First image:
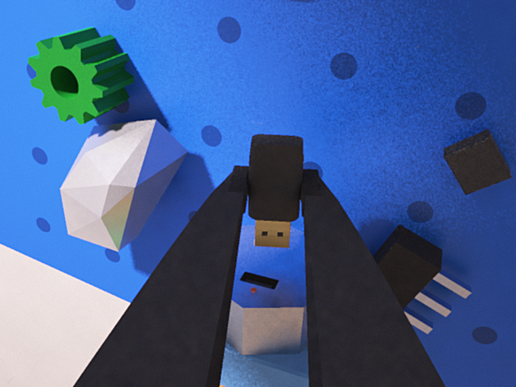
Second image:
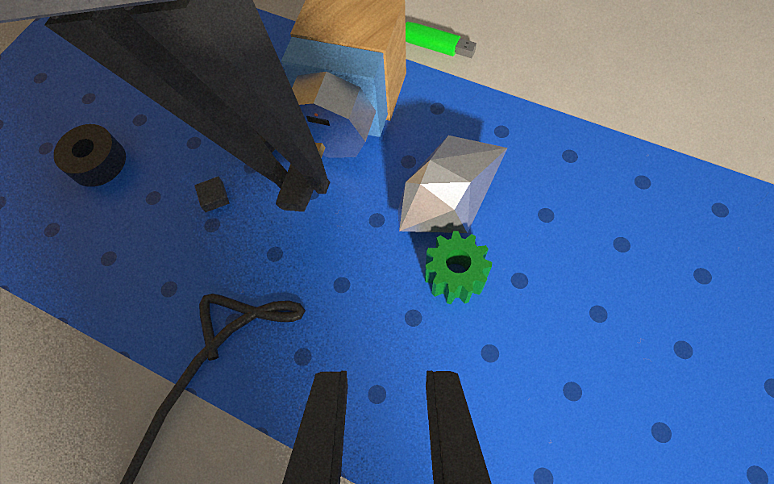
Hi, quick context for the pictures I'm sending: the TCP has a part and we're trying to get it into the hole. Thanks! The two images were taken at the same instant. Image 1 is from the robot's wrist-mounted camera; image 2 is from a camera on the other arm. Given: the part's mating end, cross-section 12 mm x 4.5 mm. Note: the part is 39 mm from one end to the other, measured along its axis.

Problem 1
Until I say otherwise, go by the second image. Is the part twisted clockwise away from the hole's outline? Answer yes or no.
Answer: No

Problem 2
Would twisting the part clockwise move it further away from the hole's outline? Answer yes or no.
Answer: No

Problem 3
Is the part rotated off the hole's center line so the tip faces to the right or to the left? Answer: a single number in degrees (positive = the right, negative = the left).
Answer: 0

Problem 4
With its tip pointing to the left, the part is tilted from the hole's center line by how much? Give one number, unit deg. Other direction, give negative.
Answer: 0

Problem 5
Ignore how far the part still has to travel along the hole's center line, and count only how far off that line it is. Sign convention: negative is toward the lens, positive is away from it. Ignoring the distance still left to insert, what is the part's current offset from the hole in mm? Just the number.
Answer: 9.3

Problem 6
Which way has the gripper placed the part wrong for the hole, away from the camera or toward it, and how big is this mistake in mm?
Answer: Away from the camera, 9.3 mm.

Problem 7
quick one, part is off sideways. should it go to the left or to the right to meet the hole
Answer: to the left
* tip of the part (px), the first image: [271, 243]
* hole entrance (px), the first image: [259, 280]
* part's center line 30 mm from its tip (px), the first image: [275, 166]
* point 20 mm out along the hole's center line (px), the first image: [261, 231]
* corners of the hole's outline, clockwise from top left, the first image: [244, 271], [279, 280], [274, 289], [239, 280]
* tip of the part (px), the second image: [314, 144]
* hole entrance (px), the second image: [318, 120]
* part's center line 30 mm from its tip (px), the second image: [296, 191]
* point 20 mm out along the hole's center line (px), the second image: [305, 151]
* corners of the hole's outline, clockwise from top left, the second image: [305, 115], [328, 120], [330, 126], [307, 121]
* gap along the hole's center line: 9.0 mm
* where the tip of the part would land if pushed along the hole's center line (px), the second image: [319, 131]
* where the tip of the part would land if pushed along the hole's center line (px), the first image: [270, 264]

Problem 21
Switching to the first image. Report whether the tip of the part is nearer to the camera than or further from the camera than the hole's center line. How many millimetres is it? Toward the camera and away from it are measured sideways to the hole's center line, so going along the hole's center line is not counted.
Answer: further, 9.0 mm

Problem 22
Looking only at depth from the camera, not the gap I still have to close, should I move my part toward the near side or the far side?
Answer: Toward the near side.
